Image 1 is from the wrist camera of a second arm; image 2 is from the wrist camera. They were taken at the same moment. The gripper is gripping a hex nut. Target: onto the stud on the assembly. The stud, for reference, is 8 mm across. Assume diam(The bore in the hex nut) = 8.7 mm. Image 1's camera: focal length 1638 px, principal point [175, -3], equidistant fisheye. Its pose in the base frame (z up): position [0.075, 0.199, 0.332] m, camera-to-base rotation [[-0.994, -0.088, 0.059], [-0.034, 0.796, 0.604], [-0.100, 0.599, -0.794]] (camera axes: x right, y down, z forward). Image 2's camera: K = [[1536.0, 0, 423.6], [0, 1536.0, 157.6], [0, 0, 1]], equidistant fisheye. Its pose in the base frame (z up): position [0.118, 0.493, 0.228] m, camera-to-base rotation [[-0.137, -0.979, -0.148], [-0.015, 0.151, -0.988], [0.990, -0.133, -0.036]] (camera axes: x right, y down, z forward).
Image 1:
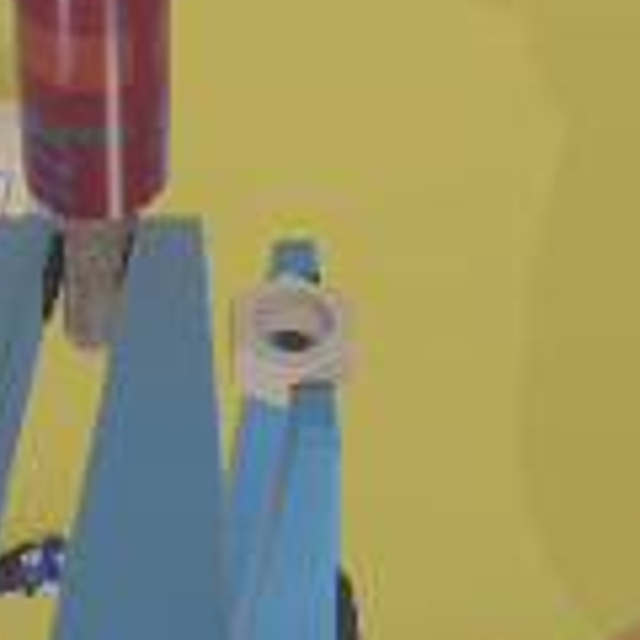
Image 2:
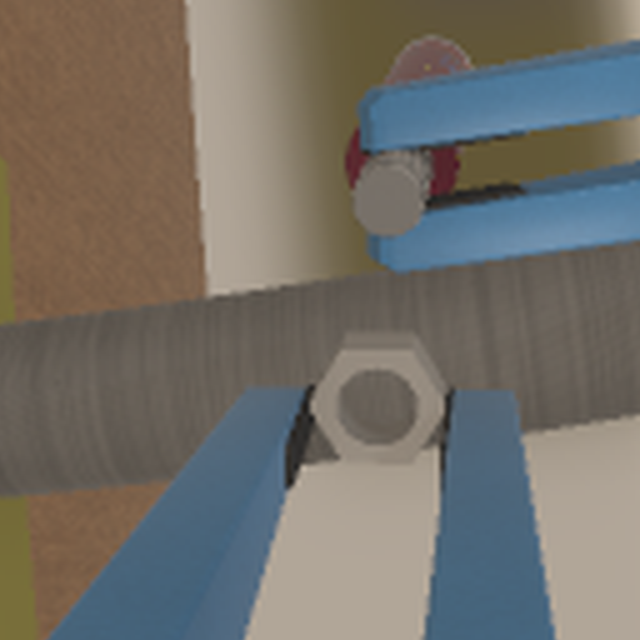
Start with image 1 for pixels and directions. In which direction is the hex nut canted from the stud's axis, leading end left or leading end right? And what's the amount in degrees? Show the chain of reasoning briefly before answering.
Leading end at [292, 320]
10 mm back along its center line: [287, 377]
If it were straight, that would be at [286, 377]
The difference has a component of 0.1 px right
At about 8.9 px/mm, that's 0.1 / 8.9 = 0.0 mm
Its back end leans asin(0.0 / 10) = 0° that way
=> 0°
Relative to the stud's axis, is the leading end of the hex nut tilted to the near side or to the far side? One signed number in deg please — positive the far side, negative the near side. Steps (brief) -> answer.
Leading end at [292, 320]
10 mm back along its center line: [287, 377]
If it were straight, that would be at [286, 377]
The difference has a component of 0.8 px to the near side
At about 7.0 px/mm, that's 0.8 / 7.0 = 0.1 mm
Its back end leans asin(0.1 / 10) = 1° that way, so its leading end points to the far side
=> 1
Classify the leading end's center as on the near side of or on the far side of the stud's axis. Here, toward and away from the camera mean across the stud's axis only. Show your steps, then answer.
Image 1: leading end at [292, 320], stud at [100, 329]
Image 2: leading end at [381, 387], stud at [387, 202]
Let g be the gap along the axis, d the offset away from image 1's camera, and s the offset to the right in image 1
s ≈ 20.6 mm
In image 1 it looks -0.2 mm out along the axis: 0.63 g - 0.77 d + 0.07 s = -0.2
In image 2 it looks 6.2 mm across the axis (right is positive): -0.91 d + 0.4 s = 6.2
Solving: g = 0.1 mm, d = 2.2 mm
=> far side
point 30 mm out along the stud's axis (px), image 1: [105, 484]
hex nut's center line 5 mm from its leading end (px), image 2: [378, 402]
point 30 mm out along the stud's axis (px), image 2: [363, 271]
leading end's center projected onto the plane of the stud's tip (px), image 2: [381, 386]
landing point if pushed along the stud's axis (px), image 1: [293, 319]
